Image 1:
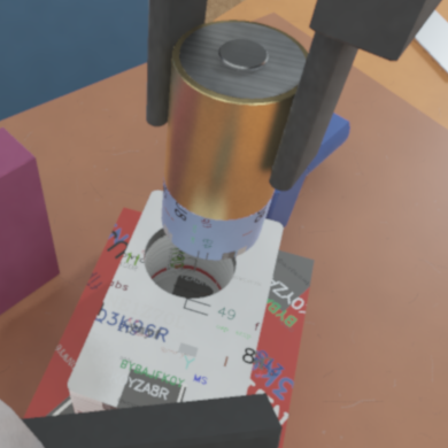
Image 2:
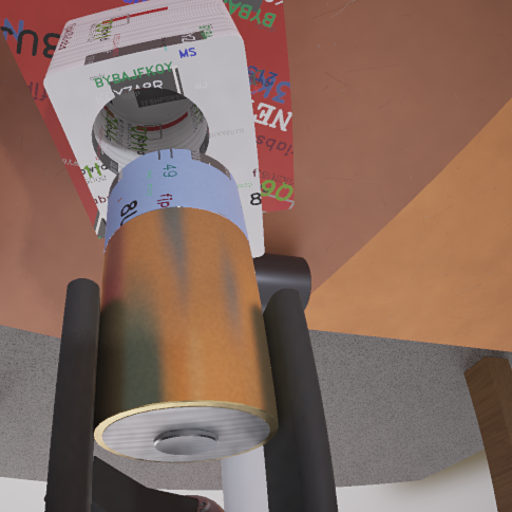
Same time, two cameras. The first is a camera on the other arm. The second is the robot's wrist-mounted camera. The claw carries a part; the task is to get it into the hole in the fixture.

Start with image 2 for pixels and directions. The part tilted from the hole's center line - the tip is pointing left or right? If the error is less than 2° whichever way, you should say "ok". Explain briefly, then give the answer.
Tip at [173, 201]
50 mm back along its center line: [184, 383]
If it were straight, that would be at [184, 383]
The difference has a component of 0.0 px right
At about 5.33 px/mm, that's 0.0 / 5.33 = 0.0 mm
Its back end leans asin(0.0 / 50) = 0° that way
Answer: ok
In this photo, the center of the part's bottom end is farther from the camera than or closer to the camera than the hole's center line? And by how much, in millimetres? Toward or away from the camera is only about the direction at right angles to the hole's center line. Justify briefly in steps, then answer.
Image 2: tip at [173, 201], hole at [150, 138]
Image 1: tip at [211, 218], hole at [190, 258]
Let g be the gap along the axis, d the offset away from image 2's camera, and s the offset to the right in image 2
s ≈ 5.3 mm
In image 2 it looks 15.9 mm out along the axis: 0.56 g + 0.83 d - 0.03 s = 15.9
In image 1 it looks 13.8 mm out along the axis: 0.56 g - 0.78 d - 0.26 s = 13.8
Solving: g = 27.9 mm, d = 0.5 mm
Answer: Farther, 0.5 mm
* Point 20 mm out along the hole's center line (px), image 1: [195, 225]
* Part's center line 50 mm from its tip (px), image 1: [235, 95]
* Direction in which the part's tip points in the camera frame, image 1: [-0.03, 0.60, 0.80]
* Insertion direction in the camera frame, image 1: [-0.03, 0.60, 0.80]
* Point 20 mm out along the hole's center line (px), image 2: [151, 180]
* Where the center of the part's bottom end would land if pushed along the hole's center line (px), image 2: [168, 139]
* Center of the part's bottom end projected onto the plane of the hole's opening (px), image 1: [202, 265]
